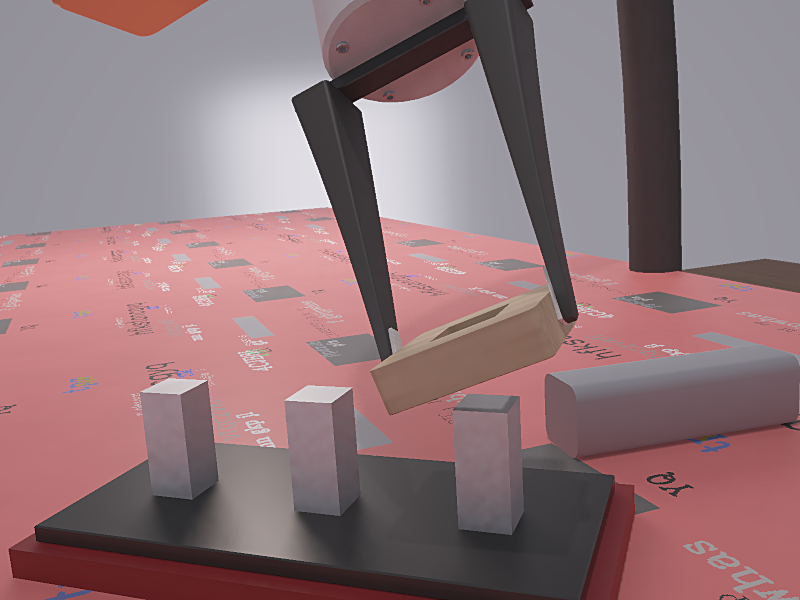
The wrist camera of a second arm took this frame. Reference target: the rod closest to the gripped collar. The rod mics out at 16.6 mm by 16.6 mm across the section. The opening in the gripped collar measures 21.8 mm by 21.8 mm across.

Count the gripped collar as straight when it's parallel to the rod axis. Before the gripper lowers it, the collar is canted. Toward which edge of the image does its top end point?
Left
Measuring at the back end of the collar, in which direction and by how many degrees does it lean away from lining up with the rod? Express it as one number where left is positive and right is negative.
+20.7°
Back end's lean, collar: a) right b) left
b
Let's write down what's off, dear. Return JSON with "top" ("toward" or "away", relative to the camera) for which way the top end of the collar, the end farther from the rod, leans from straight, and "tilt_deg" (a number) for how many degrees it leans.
{"top": "away", "tilt_deg": 6.5}
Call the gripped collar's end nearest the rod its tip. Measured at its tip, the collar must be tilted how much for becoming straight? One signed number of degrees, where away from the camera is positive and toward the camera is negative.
+6.5°
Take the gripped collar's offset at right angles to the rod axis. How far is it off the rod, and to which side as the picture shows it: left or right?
1.1 mm to the right
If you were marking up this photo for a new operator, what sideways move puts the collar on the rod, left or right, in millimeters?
Left, 1.1 mm
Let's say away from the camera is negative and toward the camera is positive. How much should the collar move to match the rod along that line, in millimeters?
+3.5 mm
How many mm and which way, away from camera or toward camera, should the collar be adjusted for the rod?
3.5 mm toward the camera.
